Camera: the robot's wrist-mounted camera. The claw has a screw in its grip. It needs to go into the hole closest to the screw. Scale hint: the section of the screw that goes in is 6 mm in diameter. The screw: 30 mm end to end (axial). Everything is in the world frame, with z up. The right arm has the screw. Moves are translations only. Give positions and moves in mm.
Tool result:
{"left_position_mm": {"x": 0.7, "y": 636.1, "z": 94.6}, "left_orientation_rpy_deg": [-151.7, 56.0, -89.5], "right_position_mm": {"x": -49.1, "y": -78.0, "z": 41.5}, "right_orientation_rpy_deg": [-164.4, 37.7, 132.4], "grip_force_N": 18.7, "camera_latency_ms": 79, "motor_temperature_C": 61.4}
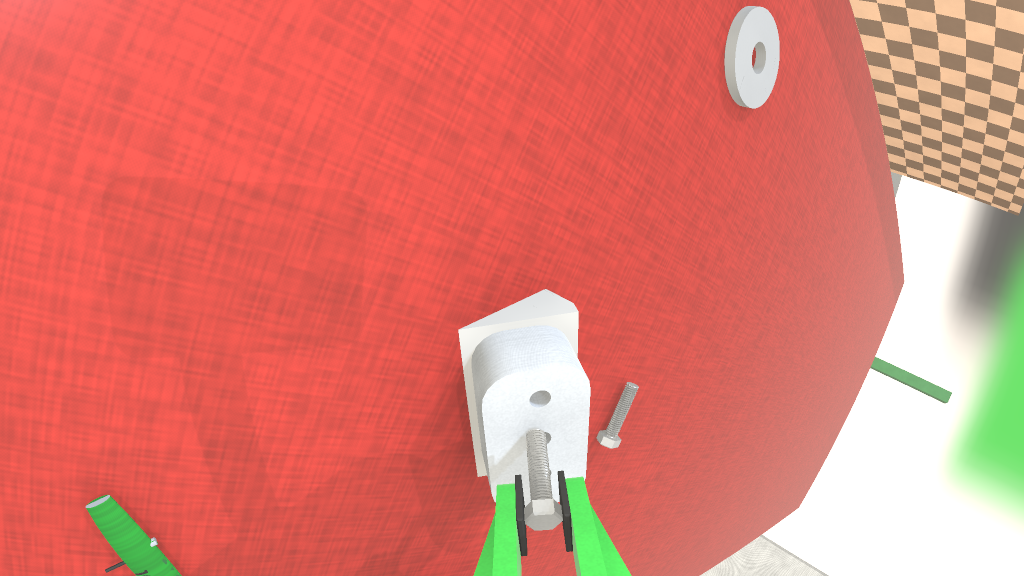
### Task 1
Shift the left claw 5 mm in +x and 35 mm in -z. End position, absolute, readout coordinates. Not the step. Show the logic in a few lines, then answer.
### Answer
Now at {"x": 0.7, "y": 636.1, "z": 94.6}
Move by {"x": 5.0, "y": 0.0, "z": -35.0}
x: 0.7 + 5.0 = 5.7
y: 636.1 + 0.0 = 636.1
z: 94.6 - 35.0 = 59.6
Final answer: {"x": 5.7, "y": 636.1, "z": 59.6}
